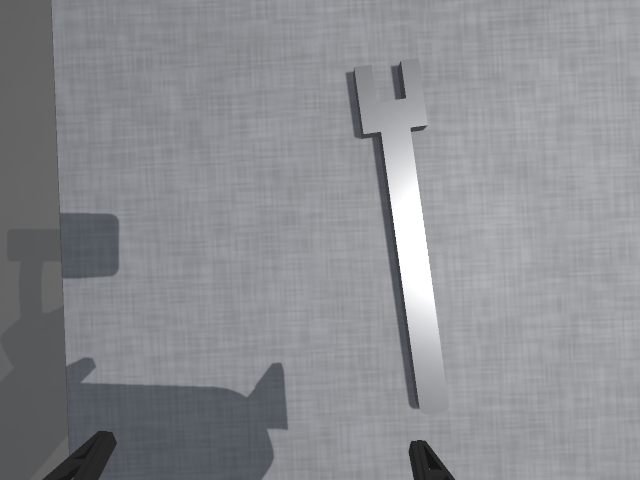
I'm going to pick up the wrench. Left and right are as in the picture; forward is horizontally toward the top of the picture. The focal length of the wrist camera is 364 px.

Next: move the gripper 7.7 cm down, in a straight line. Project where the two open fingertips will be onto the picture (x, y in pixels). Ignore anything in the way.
(197, 359) and (374, 364)

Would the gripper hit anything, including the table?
No.

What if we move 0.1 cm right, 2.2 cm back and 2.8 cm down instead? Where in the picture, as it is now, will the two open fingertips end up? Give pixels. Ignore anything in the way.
(158, 452) and (395, 459)

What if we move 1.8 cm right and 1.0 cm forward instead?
(172, 407) and (467, 415)

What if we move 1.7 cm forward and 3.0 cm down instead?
(157, 355) and (391, 362)

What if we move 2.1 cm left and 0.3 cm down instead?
(58, 431) and (342, 439)

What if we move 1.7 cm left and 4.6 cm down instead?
(136, 381) and (346, 387)

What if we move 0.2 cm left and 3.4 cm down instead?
(158, 392) and (385, 398)

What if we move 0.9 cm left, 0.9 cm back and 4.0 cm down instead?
(148, 408) and (367, 414)
